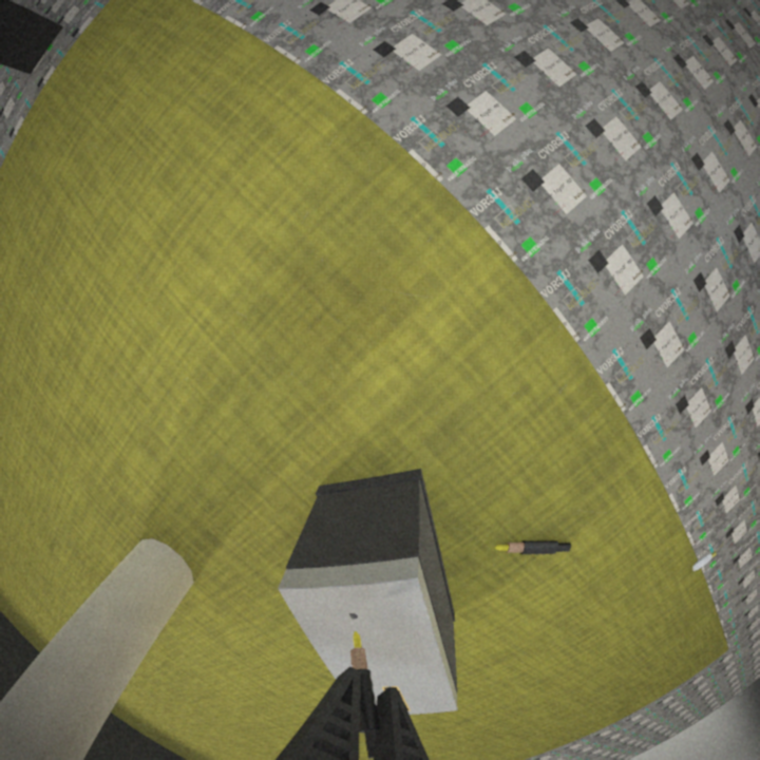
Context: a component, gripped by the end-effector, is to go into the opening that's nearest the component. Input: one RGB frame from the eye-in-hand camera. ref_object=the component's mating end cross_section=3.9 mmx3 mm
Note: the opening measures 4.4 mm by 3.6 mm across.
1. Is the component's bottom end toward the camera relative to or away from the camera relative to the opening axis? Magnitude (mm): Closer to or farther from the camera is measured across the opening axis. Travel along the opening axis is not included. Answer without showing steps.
Toward, 2 mm

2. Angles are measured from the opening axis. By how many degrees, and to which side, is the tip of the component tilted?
16° to the left

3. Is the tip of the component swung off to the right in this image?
No.

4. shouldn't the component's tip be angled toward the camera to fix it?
no

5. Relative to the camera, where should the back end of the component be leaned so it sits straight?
Toward the camera

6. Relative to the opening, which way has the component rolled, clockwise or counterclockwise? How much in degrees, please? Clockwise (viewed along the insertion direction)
Hard to tell from this view: somewhere between 46° clockwise and 2° counterclockwise. I'd look again from closer, or from another side.
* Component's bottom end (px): (355, 632)
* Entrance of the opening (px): (353, 616)
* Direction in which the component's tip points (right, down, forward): [-0.15, -0.47, 0.87]
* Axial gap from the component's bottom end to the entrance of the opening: 10 mm
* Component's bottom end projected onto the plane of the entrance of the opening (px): (358, 614)
